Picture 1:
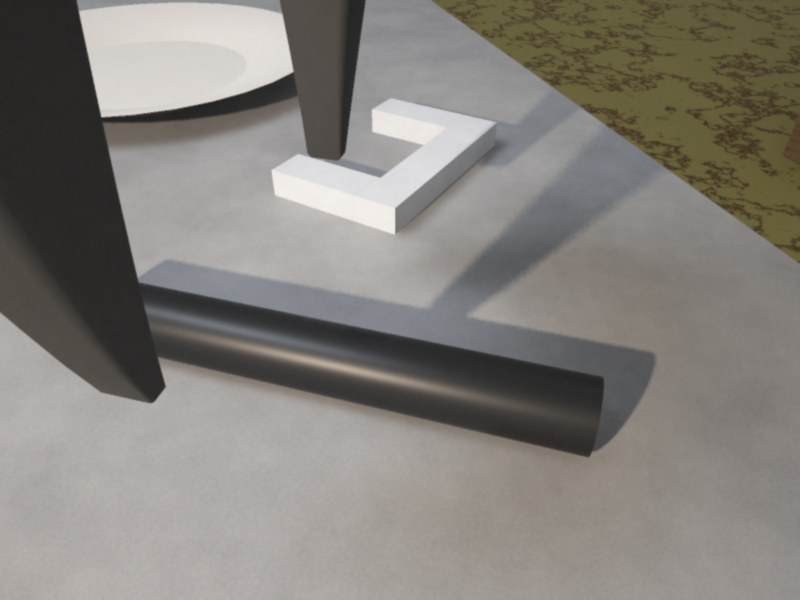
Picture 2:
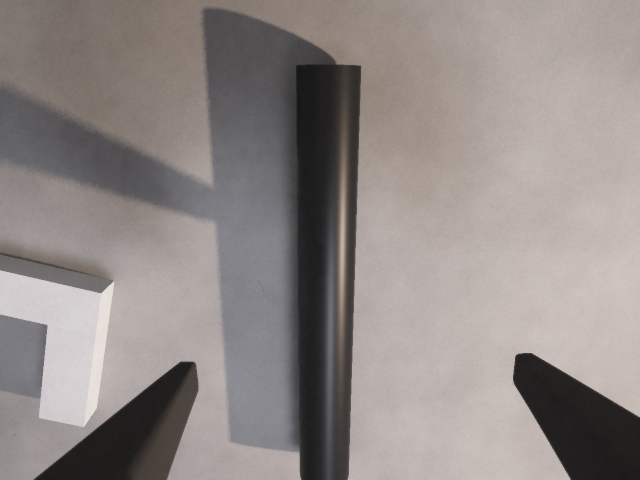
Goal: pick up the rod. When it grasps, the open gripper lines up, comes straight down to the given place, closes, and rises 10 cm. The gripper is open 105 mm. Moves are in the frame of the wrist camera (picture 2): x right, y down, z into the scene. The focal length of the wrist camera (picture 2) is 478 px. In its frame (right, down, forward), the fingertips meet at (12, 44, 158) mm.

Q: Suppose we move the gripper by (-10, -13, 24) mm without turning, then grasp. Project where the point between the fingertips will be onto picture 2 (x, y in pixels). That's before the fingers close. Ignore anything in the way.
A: (325, 318)

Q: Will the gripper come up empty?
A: Yes.

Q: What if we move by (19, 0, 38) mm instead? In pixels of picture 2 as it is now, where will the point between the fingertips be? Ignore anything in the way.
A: (393, 345)

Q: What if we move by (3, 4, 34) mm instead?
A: (356, 358)
